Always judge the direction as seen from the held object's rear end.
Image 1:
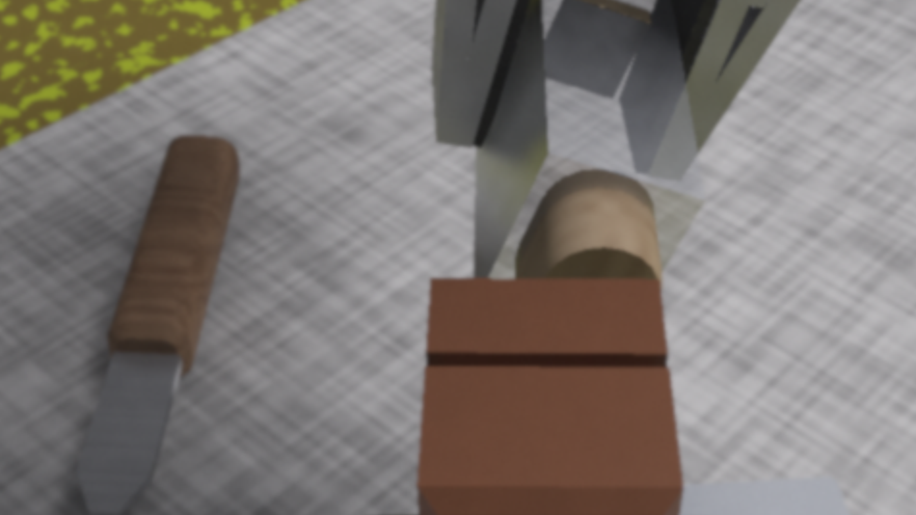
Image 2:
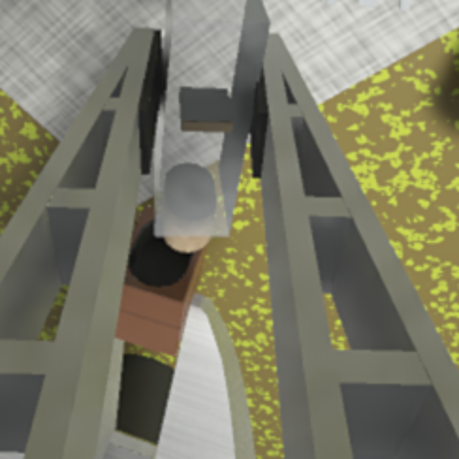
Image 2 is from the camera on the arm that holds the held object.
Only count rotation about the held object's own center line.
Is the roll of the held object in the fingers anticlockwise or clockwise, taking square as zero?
Anticlockwise
